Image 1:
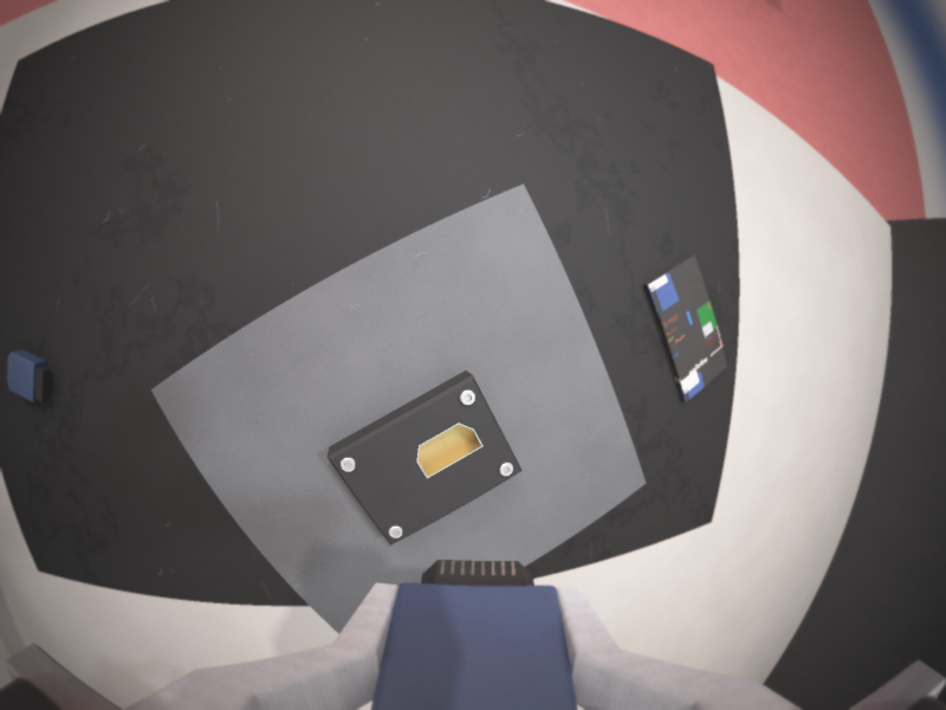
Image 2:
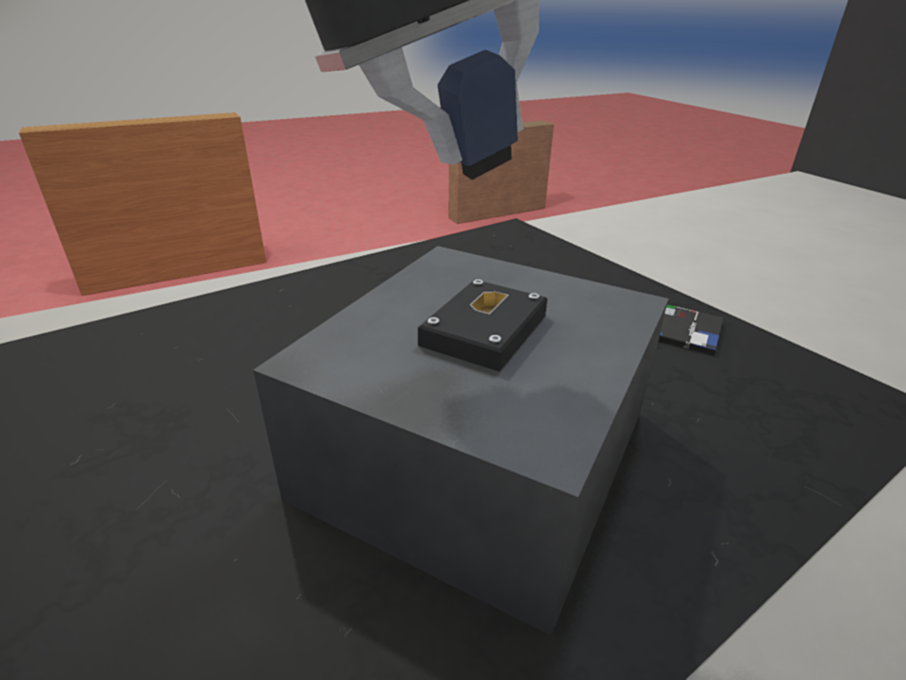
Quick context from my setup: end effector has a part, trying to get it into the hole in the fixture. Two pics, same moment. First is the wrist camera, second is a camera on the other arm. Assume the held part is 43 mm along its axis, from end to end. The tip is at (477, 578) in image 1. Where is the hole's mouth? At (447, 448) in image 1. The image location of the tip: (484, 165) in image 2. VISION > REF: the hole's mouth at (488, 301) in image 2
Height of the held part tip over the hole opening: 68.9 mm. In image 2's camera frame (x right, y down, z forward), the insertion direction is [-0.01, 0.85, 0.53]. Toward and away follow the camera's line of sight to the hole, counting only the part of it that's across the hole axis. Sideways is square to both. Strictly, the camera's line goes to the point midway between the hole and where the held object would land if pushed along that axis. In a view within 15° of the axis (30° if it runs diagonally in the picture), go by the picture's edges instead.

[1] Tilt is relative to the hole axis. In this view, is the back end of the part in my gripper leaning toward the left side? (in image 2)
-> Yes
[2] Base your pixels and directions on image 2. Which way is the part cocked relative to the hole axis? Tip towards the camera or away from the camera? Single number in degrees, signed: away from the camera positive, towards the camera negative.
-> +17
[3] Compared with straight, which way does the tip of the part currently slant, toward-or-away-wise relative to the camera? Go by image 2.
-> Away from the camera
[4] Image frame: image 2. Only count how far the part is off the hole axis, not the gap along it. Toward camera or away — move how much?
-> 6.3 mm away from the camera.
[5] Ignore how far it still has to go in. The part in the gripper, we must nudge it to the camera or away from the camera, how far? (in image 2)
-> Away from the camera, 6.3 mm.
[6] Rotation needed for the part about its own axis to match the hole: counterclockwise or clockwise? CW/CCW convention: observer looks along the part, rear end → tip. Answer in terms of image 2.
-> Counterclockwise
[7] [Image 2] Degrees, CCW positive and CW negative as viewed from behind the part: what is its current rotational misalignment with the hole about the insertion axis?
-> -27°
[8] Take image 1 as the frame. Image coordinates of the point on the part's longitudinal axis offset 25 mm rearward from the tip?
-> (475, 689)
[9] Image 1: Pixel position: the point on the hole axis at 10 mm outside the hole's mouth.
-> (453, 459)
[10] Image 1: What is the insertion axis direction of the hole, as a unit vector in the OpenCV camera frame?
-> [-0.25, -0.12, 0.96]
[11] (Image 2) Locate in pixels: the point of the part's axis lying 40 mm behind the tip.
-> (475, 69)
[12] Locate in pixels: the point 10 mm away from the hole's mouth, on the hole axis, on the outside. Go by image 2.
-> (489, 283)
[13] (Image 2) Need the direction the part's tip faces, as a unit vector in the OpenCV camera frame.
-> [0.13, 0.66, 0.74]
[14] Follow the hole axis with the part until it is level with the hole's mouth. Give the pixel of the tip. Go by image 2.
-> (478, 306)
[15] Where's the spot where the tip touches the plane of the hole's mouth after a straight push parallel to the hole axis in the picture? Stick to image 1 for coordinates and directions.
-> (425, 455)
